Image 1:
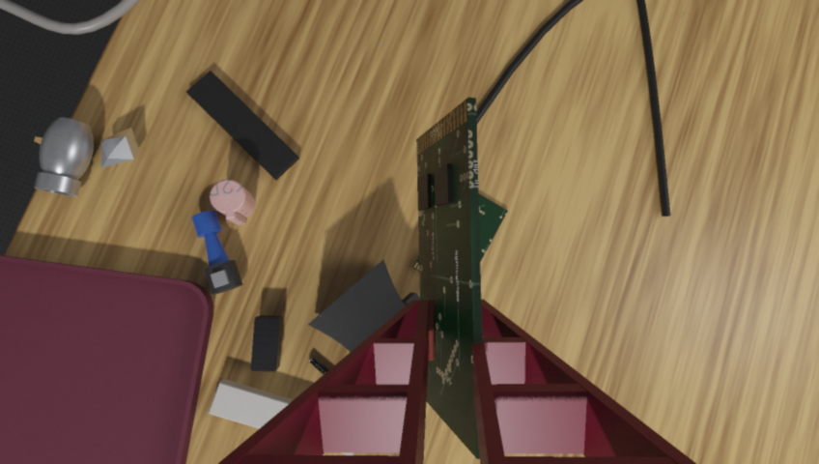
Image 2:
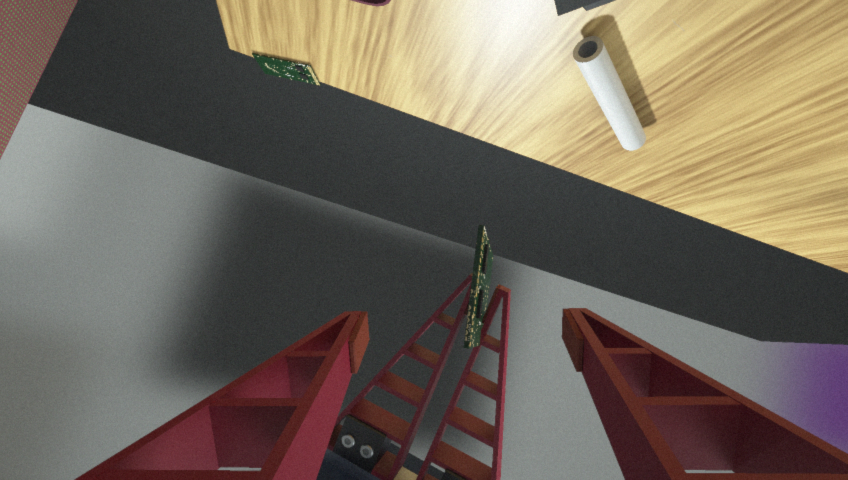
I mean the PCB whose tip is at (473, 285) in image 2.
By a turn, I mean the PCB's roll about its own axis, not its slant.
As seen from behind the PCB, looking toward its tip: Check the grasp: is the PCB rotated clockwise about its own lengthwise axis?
Yes

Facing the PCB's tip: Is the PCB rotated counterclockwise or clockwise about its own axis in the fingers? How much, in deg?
18 degrees counterclockwise

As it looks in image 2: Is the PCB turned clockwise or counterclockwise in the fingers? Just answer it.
Counterclockwise

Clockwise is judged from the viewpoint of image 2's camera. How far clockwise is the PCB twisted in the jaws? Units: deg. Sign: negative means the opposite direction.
-18
